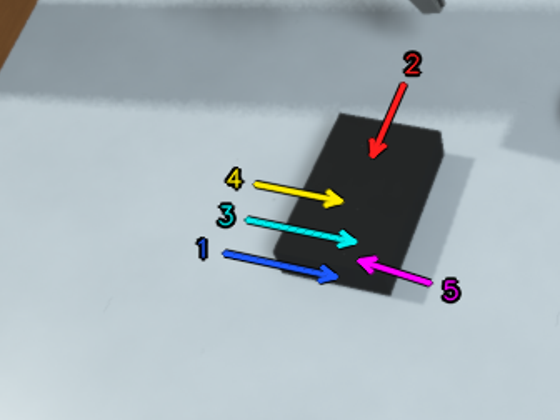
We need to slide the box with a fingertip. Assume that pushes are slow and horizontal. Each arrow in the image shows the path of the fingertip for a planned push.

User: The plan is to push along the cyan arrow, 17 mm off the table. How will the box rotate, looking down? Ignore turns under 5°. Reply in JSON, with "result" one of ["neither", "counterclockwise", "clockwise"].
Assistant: {"result": "counterclockwise"}
